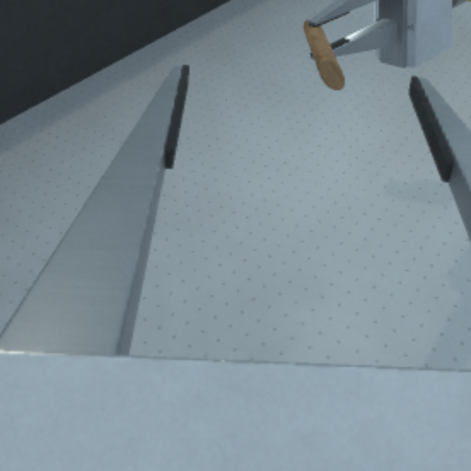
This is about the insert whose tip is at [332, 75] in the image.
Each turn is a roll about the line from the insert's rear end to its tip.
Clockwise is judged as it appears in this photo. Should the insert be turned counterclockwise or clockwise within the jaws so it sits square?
clockwise
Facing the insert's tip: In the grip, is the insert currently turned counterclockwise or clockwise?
counterclockwise
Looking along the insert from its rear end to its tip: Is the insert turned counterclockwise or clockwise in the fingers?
clockwise
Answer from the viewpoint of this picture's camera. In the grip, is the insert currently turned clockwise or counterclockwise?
counterclockwise
